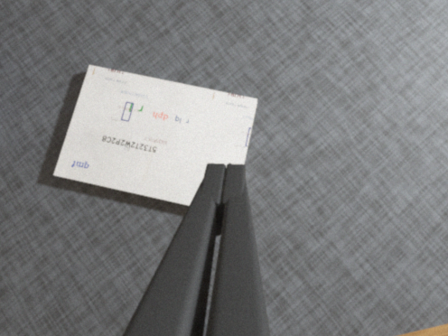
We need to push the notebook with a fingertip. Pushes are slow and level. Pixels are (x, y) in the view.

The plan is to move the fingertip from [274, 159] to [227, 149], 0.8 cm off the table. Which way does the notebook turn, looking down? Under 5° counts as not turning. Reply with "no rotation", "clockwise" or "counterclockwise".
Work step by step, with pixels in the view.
In the view, it goes mostly left.
The center of mass is at [159, 137].
The push's line passes through the center of mass.
Pushing left, through the center of mass, slides it with almost no turn.
Answer: no rotation
